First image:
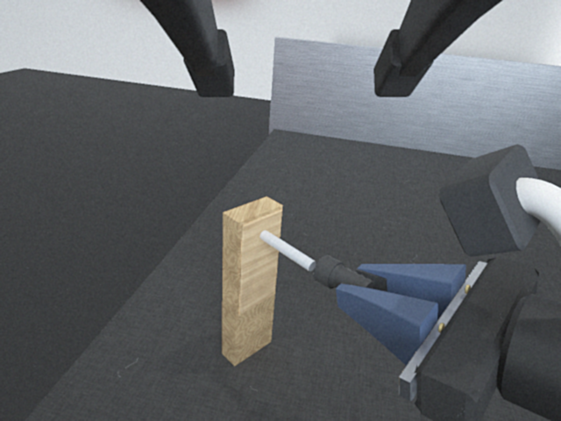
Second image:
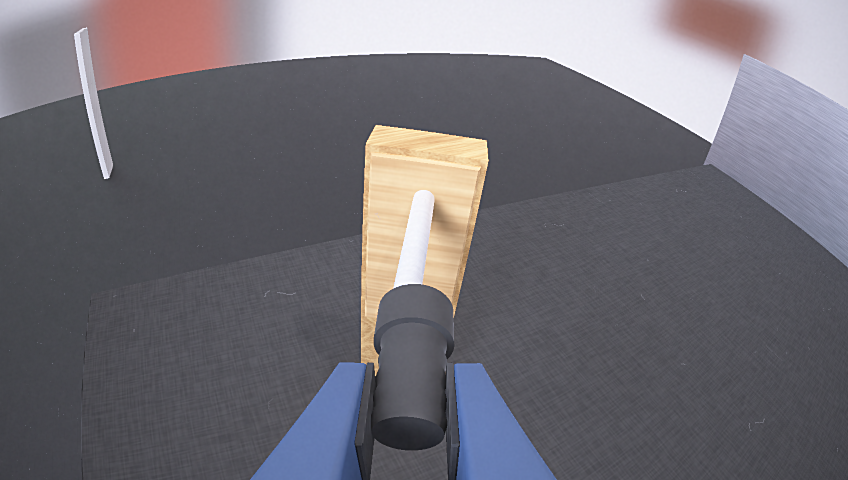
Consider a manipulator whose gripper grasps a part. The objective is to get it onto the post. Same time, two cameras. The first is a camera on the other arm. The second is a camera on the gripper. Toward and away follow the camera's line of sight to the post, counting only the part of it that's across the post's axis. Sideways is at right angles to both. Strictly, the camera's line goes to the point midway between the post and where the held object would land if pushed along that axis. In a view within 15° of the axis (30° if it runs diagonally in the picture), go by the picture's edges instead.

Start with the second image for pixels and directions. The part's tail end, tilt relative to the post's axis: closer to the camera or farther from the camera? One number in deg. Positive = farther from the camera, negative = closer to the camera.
-2
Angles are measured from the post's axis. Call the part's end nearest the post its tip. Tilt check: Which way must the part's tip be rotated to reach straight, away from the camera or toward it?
The tip must be rotated 2° toward the camera.
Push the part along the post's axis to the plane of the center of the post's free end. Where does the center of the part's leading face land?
[418, 295]
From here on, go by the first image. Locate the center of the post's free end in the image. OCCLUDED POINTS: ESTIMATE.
[312, 266]
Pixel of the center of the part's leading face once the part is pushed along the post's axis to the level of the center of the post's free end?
[315, 263]
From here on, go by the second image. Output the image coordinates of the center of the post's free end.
[406, 295]
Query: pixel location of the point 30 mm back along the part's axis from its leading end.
[409, 416]
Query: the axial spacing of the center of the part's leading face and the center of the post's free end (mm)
5.6 mm
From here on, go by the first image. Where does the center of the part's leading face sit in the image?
[322, 267]
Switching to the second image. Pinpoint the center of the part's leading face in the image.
[415, 311]
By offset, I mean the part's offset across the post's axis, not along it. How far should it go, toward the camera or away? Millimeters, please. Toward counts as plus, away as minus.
-0.7 mm
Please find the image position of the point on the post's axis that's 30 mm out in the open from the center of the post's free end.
[388, 394]
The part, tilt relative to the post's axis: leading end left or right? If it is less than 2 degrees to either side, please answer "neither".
left
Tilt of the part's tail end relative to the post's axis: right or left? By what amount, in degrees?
right, 3 degrees
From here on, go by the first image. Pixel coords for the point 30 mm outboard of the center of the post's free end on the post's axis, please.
[349, 290]
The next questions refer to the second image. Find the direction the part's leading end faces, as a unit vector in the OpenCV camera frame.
[0.03, -0.57, 0.82]
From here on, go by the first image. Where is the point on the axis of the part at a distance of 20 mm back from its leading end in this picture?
[348, 281]
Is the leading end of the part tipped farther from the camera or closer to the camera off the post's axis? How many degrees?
closer, 1 degree
